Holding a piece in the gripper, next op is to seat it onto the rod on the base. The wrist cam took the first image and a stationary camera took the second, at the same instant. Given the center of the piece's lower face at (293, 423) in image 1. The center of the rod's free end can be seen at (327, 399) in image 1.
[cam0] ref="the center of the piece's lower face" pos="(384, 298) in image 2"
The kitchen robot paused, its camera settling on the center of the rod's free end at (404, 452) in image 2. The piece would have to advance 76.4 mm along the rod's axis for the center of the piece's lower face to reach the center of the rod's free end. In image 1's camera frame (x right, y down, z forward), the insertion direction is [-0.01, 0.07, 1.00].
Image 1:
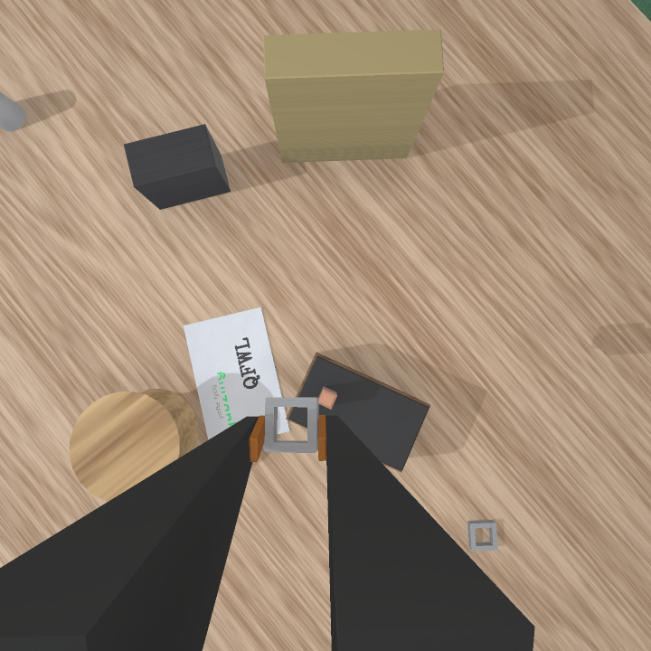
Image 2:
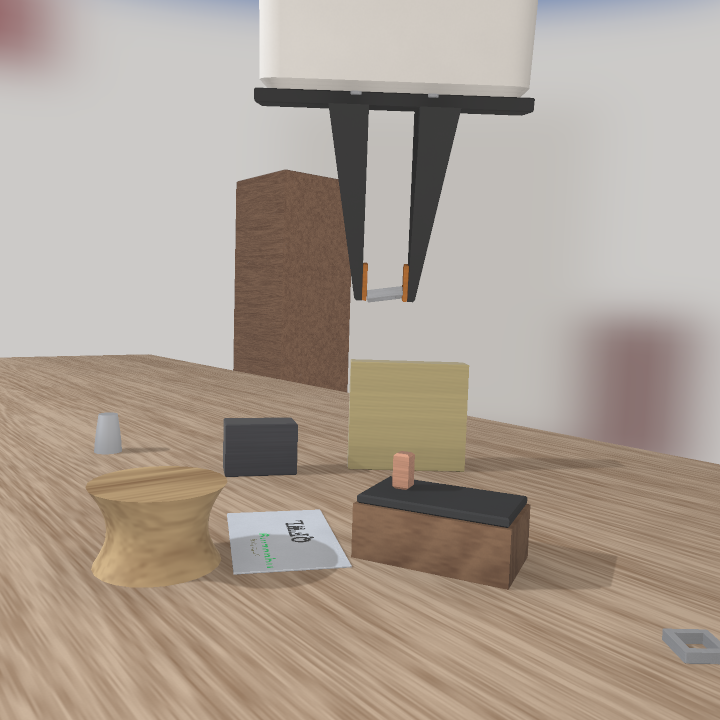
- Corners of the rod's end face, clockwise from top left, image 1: (324, 392), (334, 396), (330, 406), (320, 402)
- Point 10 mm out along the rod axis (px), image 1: (327, 402)
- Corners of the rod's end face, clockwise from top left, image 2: (396, 453), (401, 450), (411, 452), (407, 454)
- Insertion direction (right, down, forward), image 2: [-0.03, 1.00, 0.08]
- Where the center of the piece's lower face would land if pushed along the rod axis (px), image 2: (379, 450)
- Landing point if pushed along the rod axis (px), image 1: (304, 395)
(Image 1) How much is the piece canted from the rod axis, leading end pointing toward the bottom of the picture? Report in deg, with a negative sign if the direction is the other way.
5.6
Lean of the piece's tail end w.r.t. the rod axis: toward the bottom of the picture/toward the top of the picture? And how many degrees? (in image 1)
Up, 5.6 degrees
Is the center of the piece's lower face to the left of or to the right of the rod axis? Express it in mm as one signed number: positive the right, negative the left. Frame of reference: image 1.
-12.3
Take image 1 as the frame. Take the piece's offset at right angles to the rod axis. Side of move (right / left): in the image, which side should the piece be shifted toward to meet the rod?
Right
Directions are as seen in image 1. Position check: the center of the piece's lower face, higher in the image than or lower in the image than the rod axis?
Higher
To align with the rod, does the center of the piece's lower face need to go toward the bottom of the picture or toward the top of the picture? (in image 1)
Down
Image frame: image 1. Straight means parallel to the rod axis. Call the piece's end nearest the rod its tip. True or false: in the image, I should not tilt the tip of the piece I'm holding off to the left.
False
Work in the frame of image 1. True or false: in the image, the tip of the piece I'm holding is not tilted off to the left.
True
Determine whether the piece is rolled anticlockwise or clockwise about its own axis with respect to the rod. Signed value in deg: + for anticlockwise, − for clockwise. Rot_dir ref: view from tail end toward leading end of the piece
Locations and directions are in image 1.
25.1
